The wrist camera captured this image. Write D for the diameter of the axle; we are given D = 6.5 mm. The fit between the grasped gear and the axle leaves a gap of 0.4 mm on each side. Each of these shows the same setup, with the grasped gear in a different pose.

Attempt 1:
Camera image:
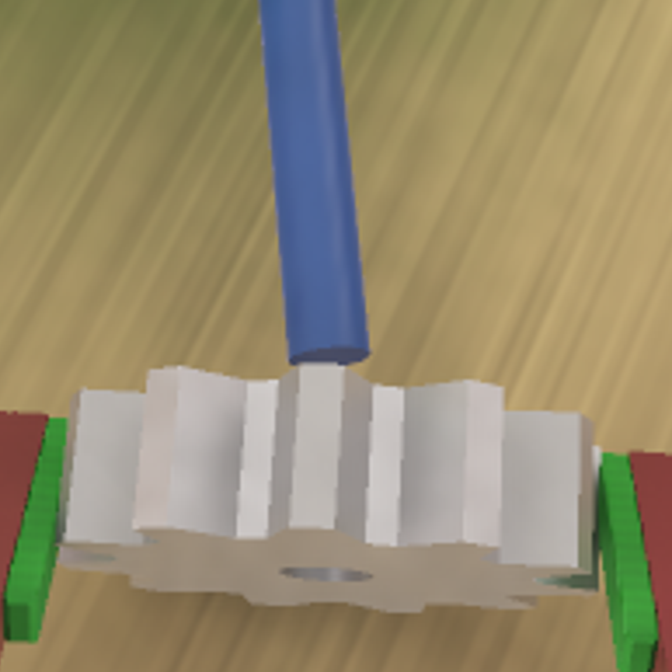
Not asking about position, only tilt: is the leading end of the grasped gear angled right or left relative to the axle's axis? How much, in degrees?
9° right
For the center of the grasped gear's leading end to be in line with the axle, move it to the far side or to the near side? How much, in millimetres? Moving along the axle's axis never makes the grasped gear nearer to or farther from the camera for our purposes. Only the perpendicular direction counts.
1.7 mm to the near side
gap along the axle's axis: 5.3 mm

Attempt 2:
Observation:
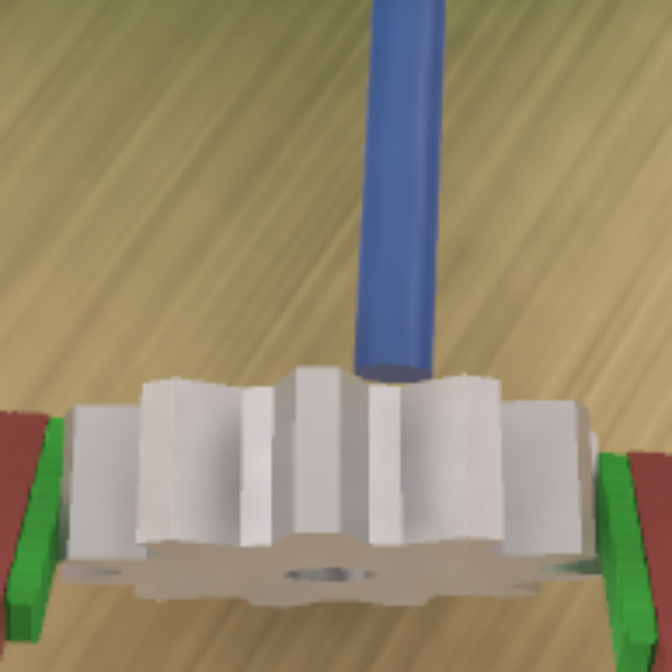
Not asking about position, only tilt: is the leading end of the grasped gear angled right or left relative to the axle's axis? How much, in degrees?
3° left
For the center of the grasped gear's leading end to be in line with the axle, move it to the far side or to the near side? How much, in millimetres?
3.2 mm to the far side
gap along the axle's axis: 5.4 mm

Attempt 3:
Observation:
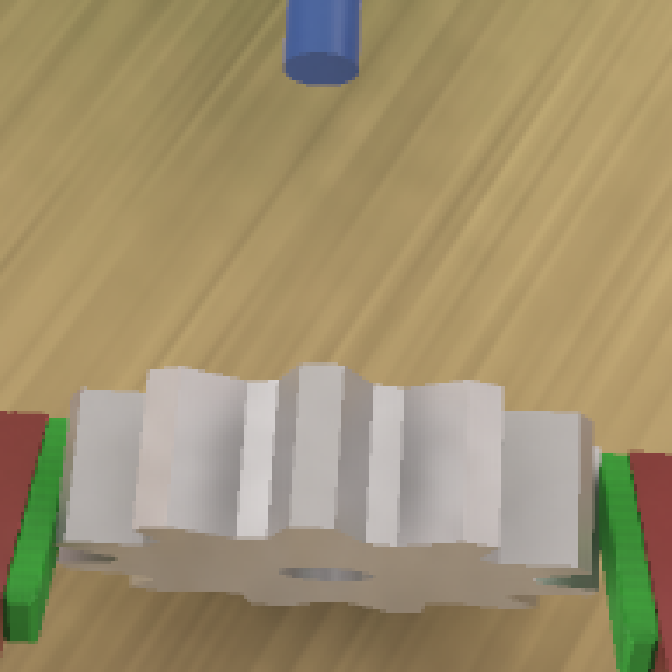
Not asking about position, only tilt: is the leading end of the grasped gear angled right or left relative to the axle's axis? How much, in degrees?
1° right
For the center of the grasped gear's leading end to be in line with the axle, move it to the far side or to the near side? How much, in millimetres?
0.2 mm to the far side
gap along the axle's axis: 31.3 mm

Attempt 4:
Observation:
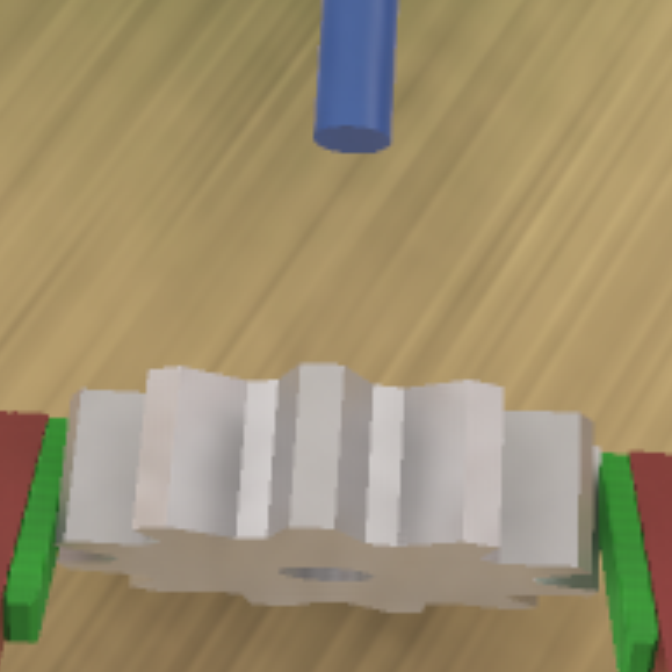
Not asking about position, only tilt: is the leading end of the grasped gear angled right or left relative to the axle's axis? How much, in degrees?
0°
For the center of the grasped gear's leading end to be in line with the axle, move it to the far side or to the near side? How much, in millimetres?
0.0 mm
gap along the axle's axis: 24.1 mm

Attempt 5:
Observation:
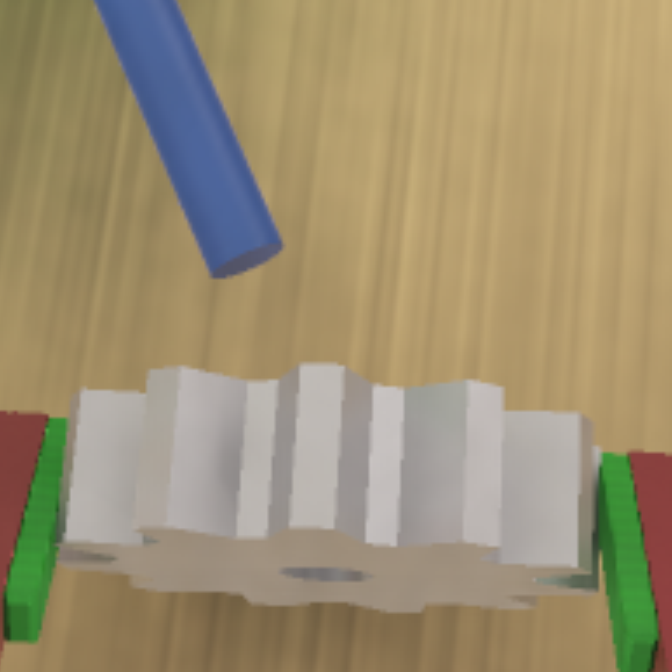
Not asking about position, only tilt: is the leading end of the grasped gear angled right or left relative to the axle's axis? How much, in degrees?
27° right
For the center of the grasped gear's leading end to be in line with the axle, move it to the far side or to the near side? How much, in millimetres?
1.9 mm to the far side
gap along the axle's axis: 15.5 mm

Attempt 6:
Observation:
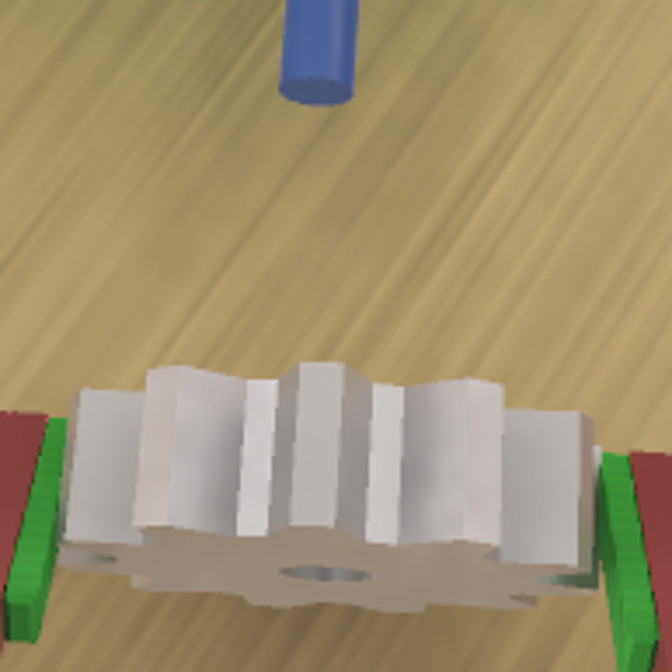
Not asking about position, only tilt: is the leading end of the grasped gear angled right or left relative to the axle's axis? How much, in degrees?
0°
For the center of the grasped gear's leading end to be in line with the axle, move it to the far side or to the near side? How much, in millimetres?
3.5 mm to the far side
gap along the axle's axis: 29.6 mm

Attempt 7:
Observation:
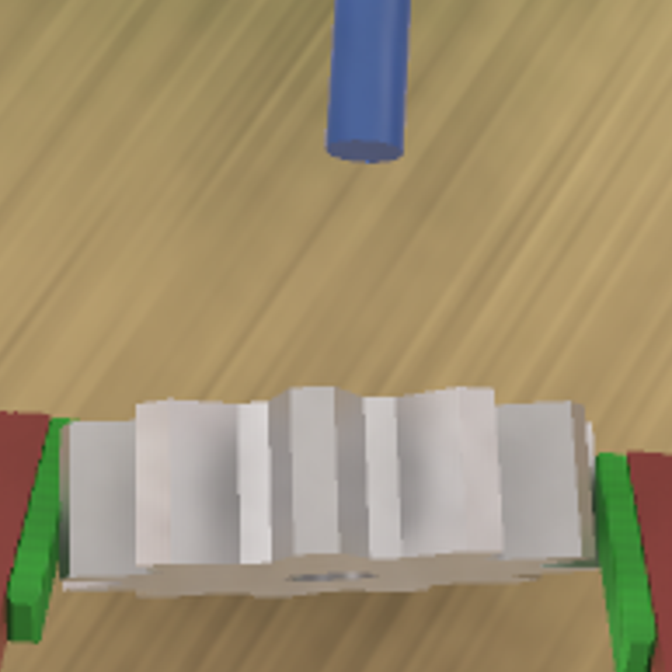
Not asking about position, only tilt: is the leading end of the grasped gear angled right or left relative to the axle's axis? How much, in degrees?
5° left
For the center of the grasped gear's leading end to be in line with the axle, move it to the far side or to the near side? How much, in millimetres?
1.6 mm to the far side
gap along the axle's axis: 23.3 mm

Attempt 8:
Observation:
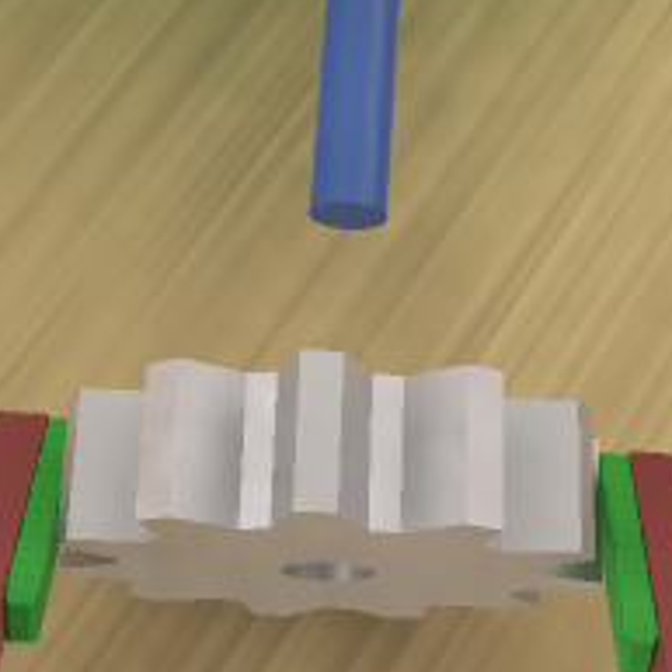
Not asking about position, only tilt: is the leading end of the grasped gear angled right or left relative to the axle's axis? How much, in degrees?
2° left
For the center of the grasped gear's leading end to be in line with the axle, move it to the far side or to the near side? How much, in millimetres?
0.0 mm
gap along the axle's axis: 17.6 mm
